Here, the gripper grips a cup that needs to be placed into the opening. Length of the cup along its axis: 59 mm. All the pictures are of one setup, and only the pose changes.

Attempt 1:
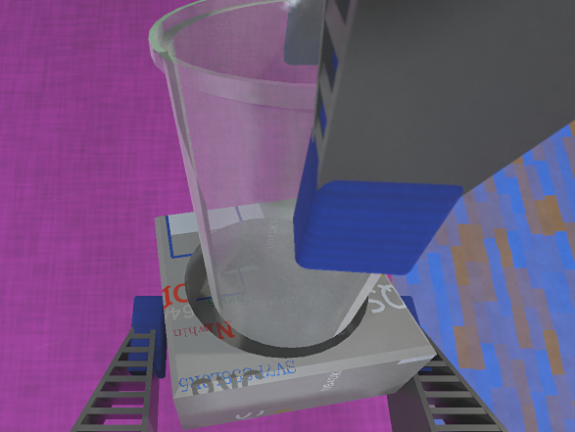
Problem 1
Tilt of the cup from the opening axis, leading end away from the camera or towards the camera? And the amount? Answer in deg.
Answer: Towards, 1°

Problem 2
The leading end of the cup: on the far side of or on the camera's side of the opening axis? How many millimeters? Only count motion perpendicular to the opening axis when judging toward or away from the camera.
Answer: Camera's side, 4.1 mm

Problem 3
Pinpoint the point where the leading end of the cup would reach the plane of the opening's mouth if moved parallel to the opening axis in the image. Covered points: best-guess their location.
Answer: (281, 289)

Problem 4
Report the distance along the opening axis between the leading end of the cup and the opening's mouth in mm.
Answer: 2.0 mm

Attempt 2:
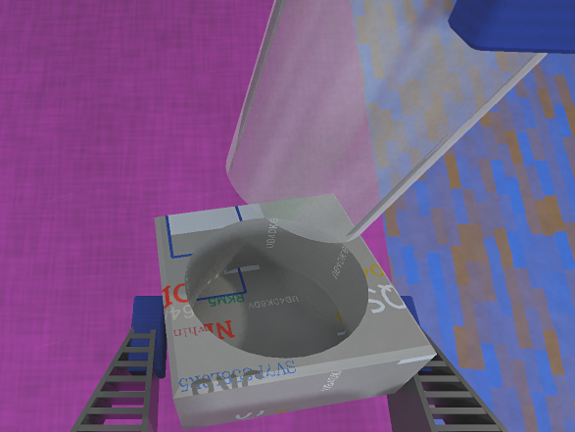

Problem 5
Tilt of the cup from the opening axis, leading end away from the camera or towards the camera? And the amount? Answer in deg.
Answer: Towards, 7°

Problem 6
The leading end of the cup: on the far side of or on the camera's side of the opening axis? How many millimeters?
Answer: Far side, 13.4 mm

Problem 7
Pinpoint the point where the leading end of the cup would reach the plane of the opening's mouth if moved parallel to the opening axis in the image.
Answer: (284, 245)

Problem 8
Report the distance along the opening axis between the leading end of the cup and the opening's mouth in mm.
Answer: 20.7 mm
